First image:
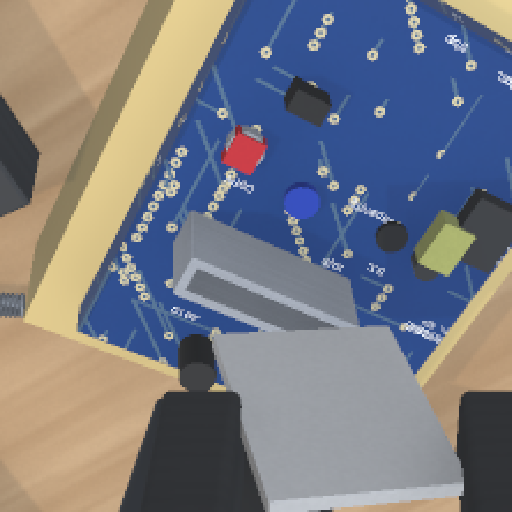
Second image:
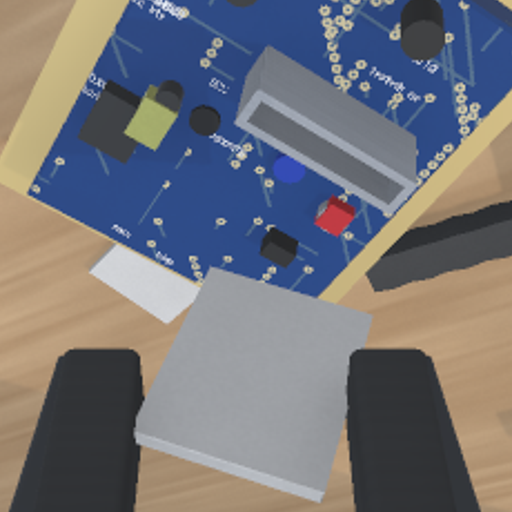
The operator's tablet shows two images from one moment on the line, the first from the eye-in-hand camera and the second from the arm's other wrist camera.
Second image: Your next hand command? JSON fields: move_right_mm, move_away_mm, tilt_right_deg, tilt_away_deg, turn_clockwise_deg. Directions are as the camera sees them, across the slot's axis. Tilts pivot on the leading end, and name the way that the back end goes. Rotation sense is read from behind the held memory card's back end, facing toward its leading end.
{"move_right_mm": 3.0, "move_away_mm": -10.3, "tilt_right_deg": 9, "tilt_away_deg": 0, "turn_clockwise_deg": 23}
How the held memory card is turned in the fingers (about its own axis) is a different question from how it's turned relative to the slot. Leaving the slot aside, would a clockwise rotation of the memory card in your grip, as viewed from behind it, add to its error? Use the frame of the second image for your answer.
Yes
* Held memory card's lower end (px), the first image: [301, 335]
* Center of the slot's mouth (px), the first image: [269, 311]
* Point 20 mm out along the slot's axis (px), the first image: [278, 393]
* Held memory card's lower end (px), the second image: [290, 294]
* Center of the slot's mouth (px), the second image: [327, 154]
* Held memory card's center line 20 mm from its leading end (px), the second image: [252, 394]
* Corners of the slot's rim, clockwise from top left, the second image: [261, 101], [405, 187], [388, 205], [246, 121]
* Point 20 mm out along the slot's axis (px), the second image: [319, 236]
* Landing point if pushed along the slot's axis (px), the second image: [301, 207]
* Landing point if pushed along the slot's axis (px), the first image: [289, 252]
